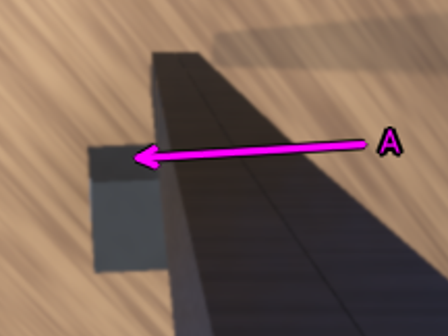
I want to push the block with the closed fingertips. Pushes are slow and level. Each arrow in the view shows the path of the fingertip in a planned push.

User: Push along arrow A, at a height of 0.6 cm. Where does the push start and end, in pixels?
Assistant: From [362, 144] to [138, 158]

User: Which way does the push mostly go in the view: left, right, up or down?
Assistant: left

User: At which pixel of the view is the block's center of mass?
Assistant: [134, 205]

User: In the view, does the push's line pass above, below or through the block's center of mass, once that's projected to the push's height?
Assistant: Above it

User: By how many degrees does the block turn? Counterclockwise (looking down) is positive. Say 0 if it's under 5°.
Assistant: 40
